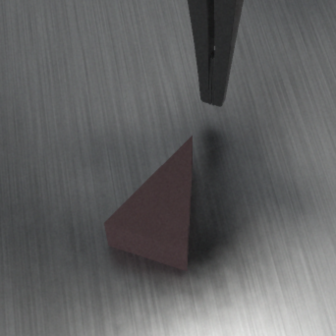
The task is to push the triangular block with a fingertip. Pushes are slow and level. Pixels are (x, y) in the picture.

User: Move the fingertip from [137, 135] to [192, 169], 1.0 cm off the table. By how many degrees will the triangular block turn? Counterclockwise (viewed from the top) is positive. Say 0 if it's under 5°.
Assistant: -23
